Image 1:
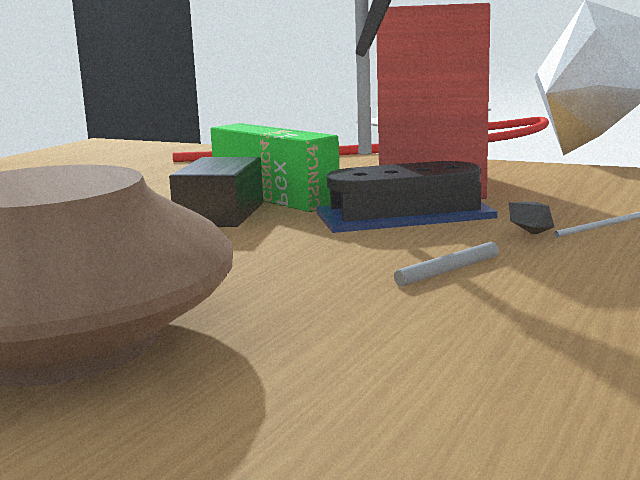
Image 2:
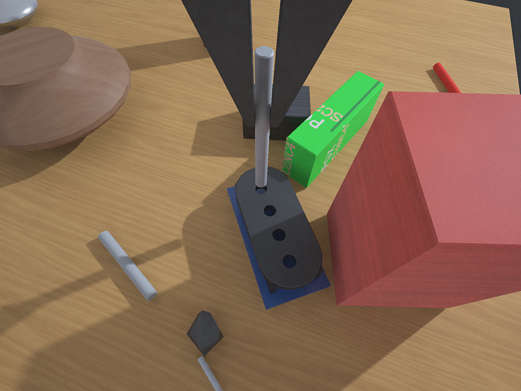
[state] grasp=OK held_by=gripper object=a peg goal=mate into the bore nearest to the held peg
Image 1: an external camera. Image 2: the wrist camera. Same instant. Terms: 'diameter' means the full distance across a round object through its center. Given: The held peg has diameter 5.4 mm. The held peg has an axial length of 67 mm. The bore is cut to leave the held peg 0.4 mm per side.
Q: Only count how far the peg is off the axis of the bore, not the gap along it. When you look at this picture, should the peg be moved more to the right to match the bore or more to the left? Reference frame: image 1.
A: left
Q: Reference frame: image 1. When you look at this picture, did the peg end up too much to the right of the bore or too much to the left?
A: right
